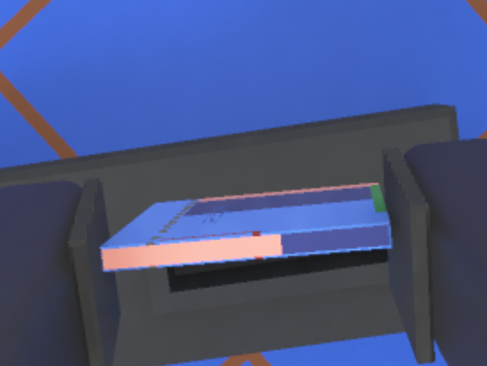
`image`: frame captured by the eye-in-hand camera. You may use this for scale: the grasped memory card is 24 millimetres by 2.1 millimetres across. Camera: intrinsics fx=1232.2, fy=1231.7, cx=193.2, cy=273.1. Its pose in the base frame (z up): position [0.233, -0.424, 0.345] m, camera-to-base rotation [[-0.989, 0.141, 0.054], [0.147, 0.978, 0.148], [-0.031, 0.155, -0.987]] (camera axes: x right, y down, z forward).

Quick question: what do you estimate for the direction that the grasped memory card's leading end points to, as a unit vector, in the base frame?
[-0.09, -0.01, -1.00]
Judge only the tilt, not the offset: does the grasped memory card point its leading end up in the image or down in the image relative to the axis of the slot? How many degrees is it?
Up, 1.1 deg
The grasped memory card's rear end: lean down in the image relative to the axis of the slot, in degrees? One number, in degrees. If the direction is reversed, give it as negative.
1.1
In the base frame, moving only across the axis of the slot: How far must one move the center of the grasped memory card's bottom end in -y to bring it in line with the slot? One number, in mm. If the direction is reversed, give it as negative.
-7.7
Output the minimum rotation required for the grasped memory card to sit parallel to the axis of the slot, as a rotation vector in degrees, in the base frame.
[0, -5, 0]
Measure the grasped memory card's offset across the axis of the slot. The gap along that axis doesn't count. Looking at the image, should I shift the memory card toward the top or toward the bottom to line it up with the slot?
Shift it toward the bottom of the image.
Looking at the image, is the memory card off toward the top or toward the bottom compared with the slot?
It's off toward the top of the image.
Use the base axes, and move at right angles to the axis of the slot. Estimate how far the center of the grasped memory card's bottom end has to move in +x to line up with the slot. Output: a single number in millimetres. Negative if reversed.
-0.4
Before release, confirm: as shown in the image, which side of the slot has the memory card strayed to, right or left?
Left
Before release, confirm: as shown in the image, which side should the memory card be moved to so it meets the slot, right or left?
Right
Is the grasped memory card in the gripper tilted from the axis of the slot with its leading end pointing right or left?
Right
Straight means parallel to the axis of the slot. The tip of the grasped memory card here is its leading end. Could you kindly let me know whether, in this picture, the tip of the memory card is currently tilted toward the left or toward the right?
The tip is tilted toward the right.
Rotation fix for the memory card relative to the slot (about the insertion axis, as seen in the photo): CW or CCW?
CCW
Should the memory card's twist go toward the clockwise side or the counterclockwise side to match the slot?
counterclockwise
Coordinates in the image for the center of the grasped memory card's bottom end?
(266,202)
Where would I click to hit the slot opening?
(278,262)
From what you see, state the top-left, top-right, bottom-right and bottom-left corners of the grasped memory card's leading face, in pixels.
(155,202), (378,182), (379,202), (157,222)
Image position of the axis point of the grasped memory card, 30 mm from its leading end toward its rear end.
(245,244)
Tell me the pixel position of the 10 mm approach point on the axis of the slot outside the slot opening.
(281,276)
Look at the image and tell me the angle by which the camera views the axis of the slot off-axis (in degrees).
8.7 deg
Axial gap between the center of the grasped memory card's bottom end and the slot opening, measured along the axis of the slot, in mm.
Can't tell exactly from nearly end-on: probably 0 to 11 mm. A side view would settle it.
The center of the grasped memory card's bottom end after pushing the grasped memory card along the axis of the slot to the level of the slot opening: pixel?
(264,196)
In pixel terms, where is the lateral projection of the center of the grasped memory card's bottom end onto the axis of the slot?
(280,271)
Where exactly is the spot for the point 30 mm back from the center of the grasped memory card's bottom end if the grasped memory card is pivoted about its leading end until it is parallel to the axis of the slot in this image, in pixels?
(276,237)
